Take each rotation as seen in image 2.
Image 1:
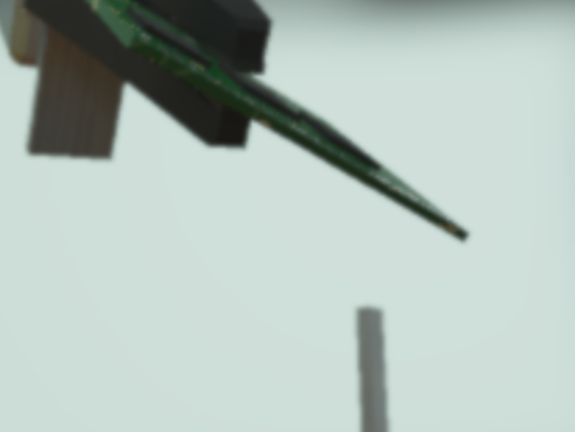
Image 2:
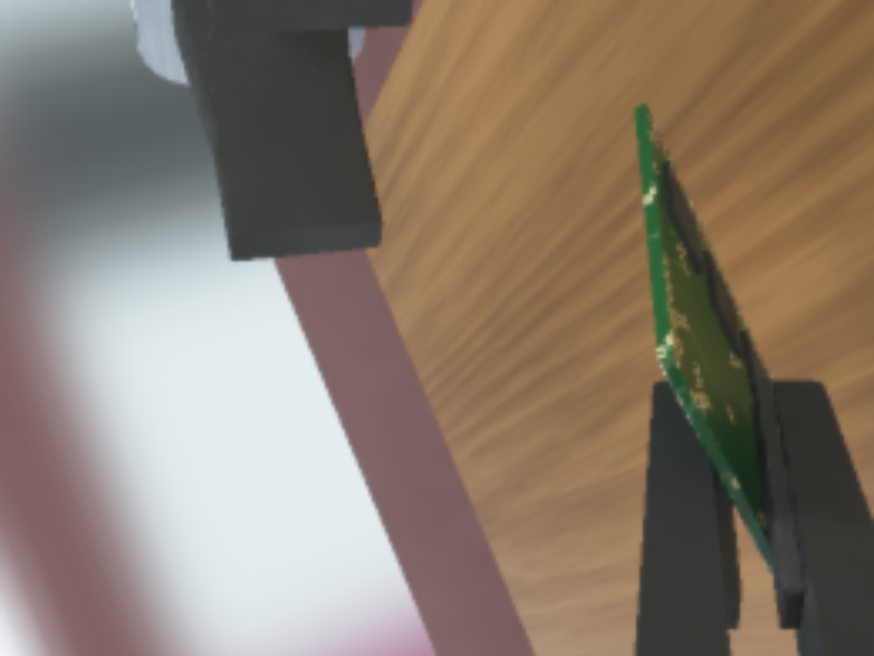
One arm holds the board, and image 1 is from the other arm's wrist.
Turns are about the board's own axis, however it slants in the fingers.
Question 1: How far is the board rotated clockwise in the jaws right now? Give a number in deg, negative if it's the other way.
-23

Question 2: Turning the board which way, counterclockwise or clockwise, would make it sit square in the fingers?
Clockwise

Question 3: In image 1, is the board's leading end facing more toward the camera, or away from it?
Toward
